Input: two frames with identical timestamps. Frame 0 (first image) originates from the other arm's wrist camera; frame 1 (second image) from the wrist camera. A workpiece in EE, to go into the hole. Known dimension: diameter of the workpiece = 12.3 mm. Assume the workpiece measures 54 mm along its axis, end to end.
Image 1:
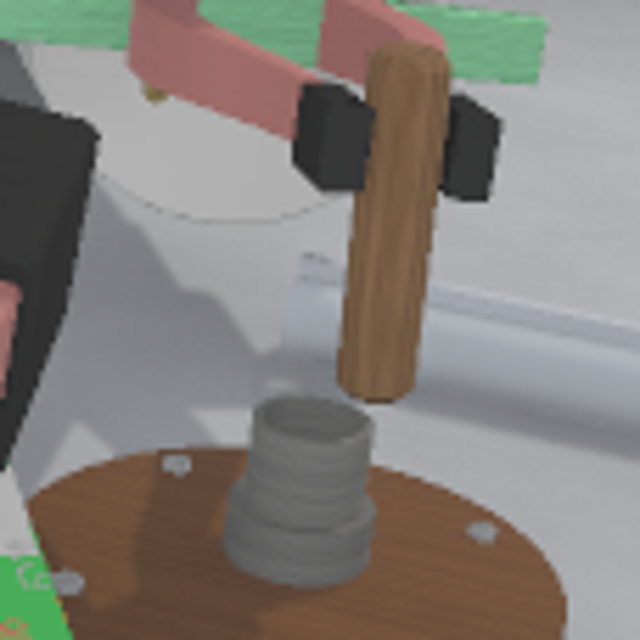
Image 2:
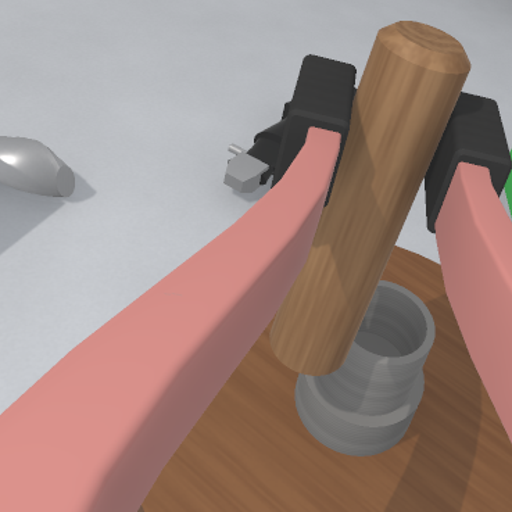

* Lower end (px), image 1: (374, 391)
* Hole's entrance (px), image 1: (314, 419)
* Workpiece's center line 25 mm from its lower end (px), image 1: (390, 240)
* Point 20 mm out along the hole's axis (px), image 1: (332, 289)
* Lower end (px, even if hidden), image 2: (306, 350)
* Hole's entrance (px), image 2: (384, 319)
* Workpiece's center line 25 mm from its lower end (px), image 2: (356, 223)
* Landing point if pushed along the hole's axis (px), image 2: (305, 353)
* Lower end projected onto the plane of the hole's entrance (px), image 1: (373, 394)
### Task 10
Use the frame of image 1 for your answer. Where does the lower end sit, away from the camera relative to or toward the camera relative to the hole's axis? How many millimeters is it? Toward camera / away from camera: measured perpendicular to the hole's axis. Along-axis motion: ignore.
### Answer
Away, 13.4 mm
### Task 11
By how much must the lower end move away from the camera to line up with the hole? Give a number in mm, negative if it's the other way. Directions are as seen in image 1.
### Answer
-13.4
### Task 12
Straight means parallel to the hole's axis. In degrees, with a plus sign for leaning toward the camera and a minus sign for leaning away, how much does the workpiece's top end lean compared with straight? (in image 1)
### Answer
+5.6°
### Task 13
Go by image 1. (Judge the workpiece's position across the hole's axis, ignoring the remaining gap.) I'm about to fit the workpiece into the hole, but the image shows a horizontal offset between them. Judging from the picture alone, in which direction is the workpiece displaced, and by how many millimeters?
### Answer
Right, 8.3 mm.
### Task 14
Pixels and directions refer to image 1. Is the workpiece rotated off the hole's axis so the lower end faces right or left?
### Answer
Right
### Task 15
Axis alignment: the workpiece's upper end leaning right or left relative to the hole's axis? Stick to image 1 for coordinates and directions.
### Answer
Left
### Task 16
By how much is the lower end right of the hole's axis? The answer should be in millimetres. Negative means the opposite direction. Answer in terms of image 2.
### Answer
-10.2
